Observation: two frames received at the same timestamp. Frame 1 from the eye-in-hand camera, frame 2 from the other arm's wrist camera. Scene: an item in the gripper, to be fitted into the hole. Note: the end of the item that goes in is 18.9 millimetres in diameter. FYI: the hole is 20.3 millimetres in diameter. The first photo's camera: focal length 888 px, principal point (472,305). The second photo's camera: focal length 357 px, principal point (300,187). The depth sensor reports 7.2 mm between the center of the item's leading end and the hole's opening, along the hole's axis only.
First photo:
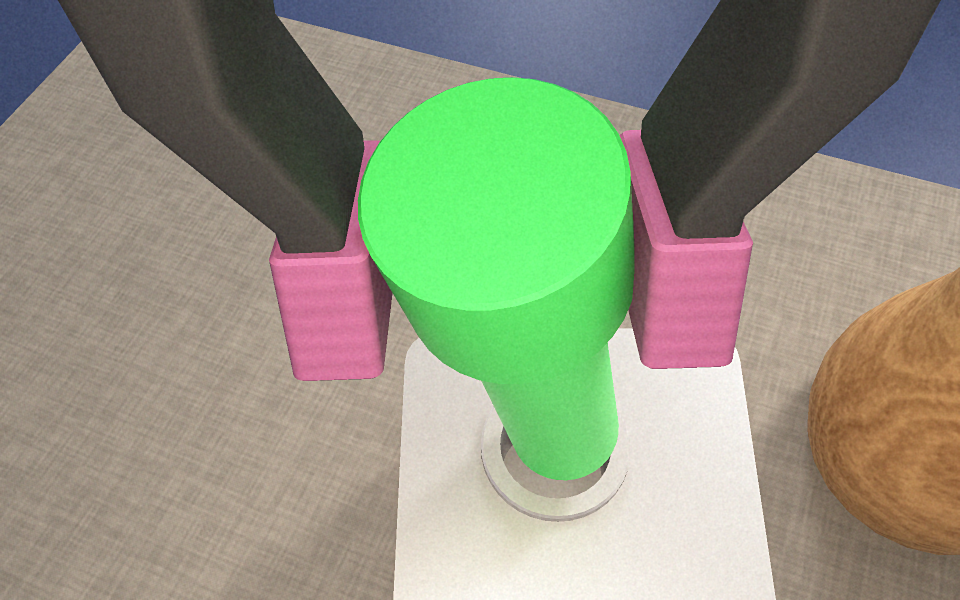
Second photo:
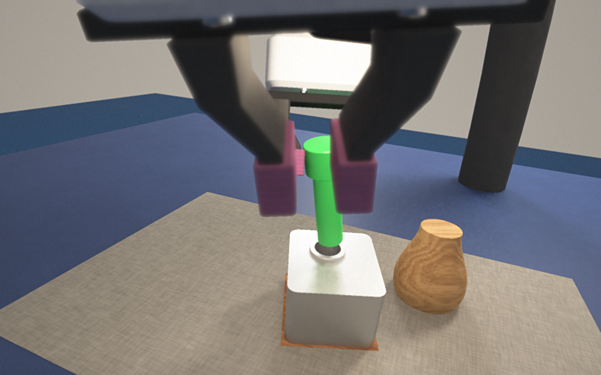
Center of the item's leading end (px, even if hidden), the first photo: (564,428)
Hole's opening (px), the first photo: (555,444)
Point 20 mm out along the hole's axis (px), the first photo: (561,402)
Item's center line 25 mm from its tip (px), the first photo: (548,376)
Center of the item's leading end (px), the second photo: (330,239)
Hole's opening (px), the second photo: (327,247)
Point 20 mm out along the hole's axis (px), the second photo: (330,225)
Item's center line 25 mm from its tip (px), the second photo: (328,211)
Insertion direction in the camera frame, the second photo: [-0.07, 0.89, 0.46]
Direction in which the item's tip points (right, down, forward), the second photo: [0.09, 0.87, 0.48]
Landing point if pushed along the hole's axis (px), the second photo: (329,247)
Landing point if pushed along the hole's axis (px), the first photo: (562,442)
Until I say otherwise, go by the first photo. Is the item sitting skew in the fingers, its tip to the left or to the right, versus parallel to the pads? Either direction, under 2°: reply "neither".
Right
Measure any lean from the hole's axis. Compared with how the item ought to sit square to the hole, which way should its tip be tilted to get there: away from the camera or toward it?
Toward it
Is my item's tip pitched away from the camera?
Yes.
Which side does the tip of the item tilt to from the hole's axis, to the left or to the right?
Right
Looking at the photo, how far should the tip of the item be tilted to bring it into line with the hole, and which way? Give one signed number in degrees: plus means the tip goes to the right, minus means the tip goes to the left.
-8°
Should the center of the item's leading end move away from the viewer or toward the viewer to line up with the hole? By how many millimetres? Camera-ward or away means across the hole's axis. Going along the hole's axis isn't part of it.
0.4 mm toward
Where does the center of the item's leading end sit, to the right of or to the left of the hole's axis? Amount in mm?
1.2 mm right
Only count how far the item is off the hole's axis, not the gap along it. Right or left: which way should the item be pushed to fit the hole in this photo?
It should be pushed to the left.
